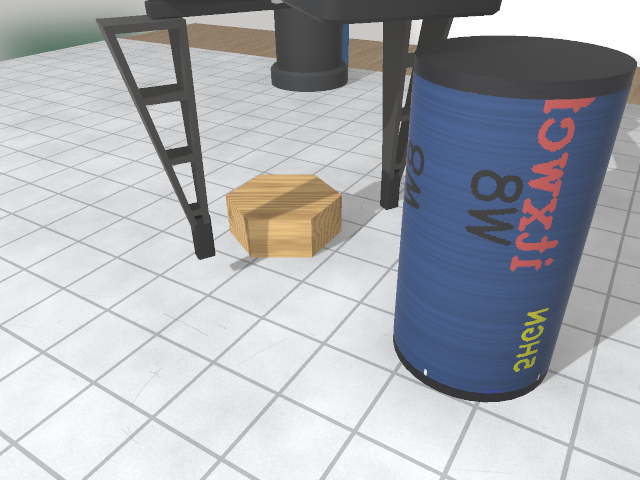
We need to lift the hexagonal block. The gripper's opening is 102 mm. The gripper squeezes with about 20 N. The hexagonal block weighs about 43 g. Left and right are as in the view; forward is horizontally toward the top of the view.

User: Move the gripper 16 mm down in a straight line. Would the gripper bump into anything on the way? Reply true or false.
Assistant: true
